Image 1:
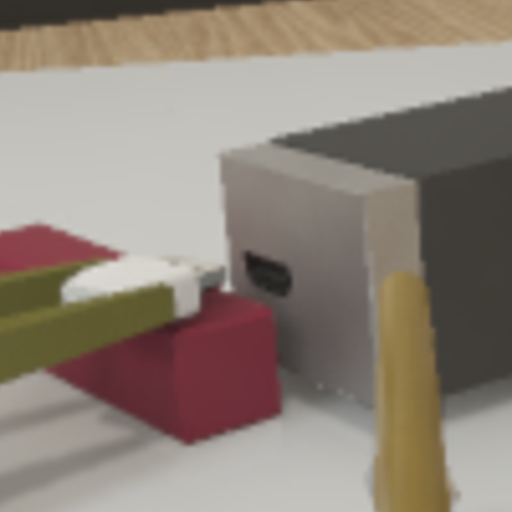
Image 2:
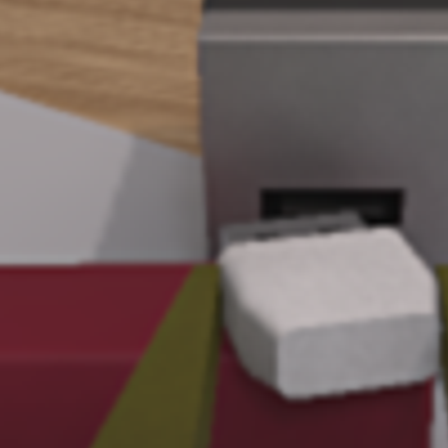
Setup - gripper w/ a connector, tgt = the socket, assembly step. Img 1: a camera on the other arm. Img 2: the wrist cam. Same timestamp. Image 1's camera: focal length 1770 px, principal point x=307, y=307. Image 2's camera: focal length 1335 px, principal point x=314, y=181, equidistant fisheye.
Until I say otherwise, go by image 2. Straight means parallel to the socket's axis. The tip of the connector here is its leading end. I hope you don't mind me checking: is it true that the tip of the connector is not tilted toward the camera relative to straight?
Yes
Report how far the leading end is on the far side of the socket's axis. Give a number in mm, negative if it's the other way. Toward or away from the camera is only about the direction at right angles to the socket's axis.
-2
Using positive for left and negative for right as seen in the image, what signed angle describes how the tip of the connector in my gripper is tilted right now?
14.6°
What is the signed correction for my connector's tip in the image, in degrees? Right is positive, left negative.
14.6°
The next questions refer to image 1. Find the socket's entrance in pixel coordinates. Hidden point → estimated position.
x=267, y=275
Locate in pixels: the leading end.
x=202, y=271
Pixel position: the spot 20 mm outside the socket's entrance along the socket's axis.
x=170, y=300
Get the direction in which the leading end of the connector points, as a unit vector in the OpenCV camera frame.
[0.68, -0.24, 0.70]
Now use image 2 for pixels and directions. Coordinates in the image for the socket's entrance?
x=332, y=214
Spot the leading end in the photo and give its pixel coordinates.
x=288, y=238
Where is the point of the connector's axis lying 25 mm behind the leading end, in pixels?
x=356, y=349
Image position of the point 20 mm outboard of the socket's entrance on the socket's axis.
x=334, y=298
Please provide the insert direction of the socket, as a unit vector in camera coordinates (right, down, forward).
[0.00, -0.38, 0.92]
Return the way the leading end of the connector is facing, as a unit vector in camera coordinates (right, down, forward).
[-0.25, -0.34, 0.91]
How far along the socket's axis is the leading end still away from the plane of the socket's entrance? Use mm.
11 mm
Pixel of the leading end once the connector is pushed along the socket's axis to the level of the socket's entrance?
x=290, y=197
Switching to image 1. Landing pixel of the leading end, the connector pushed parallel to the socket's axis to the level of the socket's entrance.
x=253, y=258
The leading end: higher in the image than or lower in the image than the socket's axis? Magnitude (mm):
Higher, 3 mm
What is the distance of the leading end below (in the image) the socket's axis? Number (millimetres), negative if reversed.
-3
